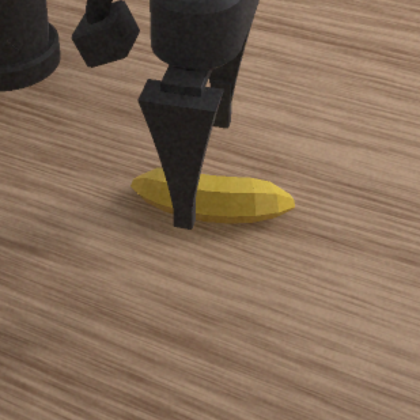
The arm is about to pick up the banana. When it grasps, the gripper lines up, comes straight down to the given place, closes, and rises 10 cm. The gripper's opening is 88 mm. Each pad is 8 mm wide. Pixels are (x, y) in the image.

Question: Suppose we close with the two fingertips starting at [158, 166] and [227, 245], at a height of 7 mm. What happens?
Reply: It's held firmly, and lifts cleanly.
